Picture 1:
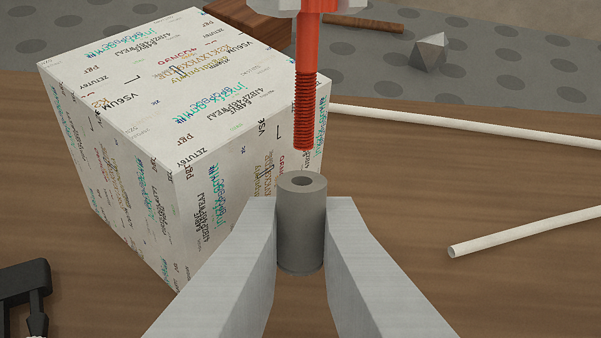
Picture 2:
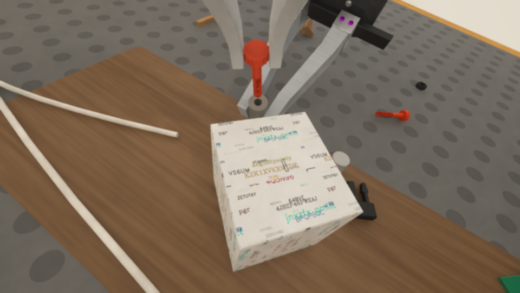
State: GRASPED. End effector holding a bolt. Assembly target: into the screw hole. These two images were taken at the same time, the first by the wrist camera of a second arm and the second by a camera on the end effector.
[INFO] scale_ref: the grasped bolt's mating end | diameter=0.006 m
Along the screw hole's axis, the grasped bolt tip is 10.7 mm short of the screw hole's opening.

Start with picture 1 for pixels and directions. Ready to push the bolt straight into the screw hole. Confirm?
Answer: Yes. It's lined up and straight, so push it straight in.
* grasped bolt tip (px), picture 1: [303, 147]
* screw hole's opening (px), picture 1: [301, 180]
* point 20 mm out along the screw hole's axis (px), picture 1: [303, 115]
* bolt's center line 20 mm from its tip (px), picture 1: [305, 77]
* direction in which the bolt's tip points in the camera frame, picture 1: [-0.03, 0.91, 0.42]
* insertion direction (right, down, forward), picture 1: [-0.02, 0.91, 0.42]
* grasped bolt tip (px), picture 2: [257, 94]
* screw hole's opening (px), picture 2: [258, 102]
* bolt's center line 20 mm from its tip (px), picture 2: [257, 76]
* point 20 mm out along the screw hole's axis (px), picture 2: [257, 86]
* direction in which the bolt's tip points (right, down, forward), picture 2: [0.01, 0.33, 0.94]
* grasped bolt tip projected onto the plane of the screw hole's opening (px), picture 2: [257, 102]
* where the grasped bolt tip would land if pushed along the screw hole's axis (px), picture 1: [302, 180]
